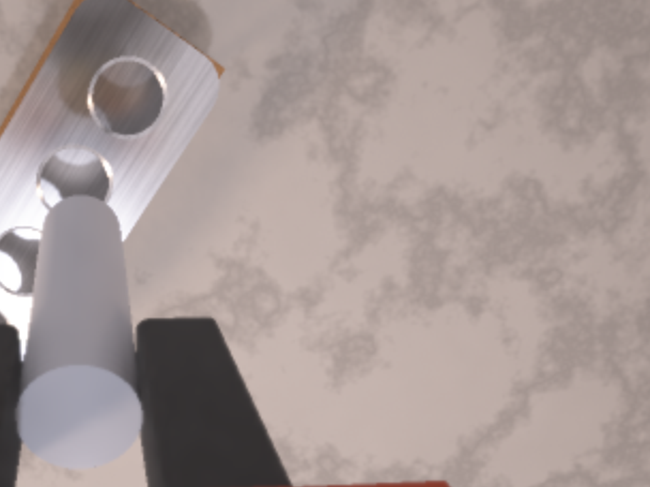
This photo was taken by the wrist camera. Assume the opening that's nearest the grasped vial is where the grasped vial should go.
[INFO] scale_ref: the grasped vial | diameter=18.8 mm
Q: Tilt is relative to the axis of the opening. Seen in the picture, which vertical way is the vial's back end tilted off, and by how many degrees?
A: Down, 7°
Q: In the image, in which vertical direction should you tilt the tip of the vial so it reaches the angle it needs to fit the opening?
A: Down
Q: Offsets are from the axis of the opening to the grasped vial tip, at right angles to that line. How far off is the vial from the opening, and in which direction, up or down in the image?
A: 2.1 mm up
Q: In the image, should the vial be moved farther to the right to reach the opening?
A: No
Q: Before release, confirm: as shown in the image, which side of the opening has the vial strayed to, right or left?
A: Right
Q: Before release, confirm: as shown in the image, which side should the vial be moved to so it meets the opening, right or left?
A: Left
